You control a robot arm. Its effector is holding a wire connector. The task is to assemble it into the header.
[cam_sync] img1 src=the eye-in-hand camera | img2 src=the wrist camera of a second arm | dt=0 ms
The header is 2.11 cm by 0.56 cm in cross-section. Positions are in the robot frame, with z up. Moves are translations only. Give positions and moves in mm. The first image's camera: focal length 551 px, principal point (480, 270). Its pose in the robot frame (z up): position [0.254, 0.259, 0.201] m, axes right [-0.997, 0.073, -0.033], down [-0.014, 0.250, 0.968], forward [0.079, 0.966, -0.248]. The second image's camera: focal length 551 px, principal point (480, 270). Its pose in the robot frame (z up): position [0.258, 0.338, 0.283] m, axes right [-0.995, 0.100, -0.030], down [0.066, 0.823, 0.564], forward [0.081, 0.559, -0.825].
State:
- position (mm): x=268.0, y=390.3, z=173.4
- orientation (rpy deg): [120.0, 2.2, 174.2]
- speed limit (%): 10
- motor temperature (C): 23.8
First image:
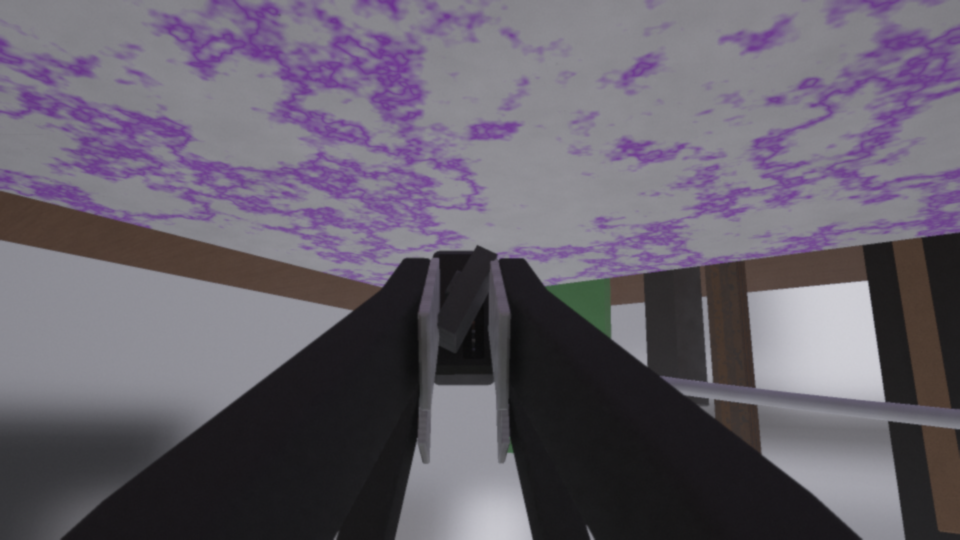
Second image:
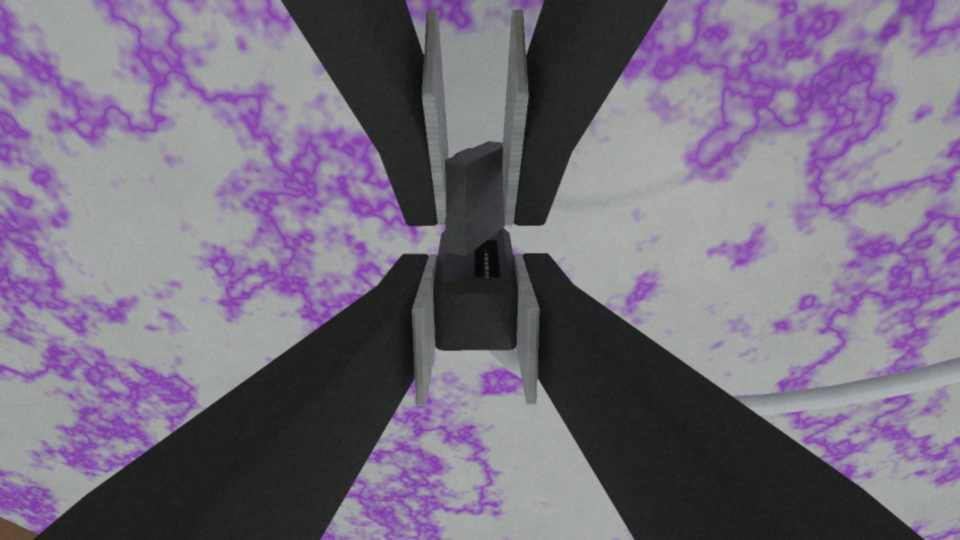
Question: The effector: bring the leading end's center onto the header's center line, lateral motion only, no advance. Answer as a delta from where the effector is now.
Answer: x=-2.1, y=0.2, z=-0.2
